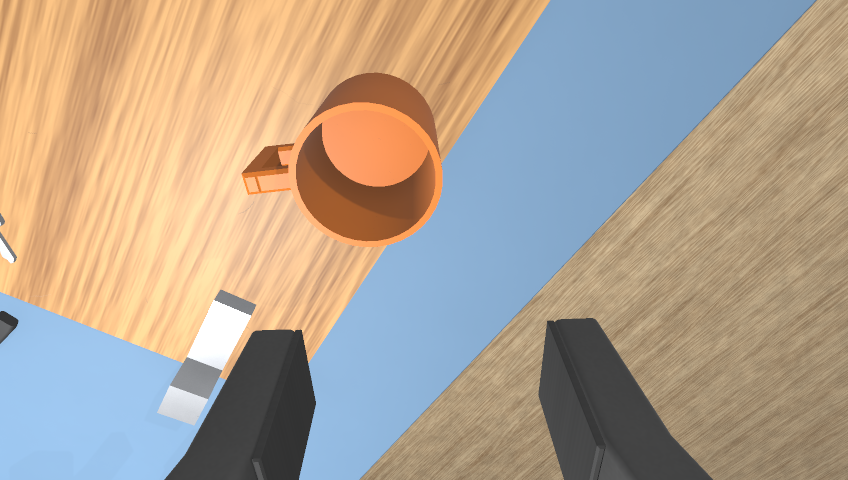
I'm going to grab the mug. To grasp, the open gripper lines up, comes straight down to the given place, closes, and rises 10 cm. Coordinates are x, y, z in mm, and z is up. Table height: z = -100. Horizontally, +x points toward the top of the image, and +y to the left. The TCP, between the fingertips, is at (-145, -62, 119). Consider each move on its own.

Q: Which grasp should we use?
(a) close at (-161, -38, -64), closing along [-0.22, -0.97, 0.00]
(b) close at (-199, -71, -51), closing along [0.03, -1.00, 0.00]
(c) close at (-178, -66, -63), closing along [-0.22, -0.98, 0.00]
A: (c)

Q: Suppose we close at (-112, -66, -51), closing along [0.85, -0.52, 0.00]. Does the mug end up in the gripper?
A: Yes.

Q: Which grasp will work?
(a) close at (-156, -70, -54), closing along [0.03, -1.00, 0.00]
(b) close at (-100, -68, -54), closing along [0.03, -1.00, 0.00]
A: (a)

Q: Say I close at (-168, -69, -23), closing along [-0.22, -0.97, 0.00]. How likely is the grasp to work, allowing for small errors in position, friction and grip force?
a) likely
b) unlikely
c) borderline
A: c
